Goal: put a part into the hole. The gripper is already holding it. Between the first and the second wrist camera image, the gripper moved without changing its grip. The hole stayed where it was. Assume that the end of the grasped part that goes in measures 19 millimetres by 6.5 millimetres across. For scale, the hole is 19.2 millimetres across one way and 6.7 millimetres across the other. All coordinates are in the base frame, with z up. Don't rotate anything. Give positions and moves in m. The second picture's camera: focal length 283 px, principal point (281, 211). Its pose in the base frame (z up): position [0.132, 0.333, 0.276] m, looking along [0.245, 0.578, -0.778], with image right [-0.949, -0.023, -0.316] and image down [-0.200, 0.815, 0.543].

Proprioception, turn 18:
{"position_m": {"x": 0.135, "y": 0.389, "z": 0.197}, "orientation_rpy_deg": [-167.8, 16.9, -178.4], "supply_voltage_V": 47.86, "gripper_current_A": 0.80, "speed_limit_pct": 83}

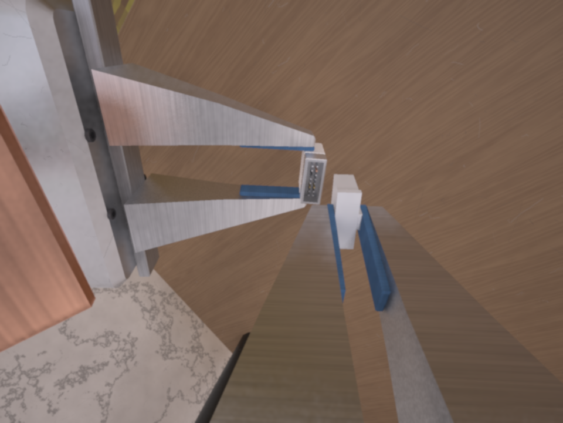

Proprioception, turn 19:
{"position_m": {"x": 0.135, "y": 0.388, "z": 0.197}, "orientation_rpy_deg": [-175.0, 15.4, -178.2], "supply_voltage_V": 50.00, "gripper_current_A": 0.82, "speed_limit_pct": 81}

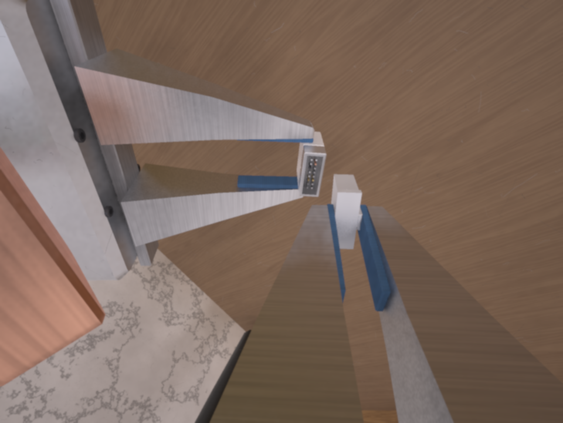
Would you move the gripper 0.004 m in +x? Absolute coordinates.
{"x": 0.139, "y": 0.388, "z": 0.197}
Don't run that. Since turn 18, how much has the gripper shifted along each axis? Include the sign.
{"x": 0.000, "y": -0.001, "z": 0.000}
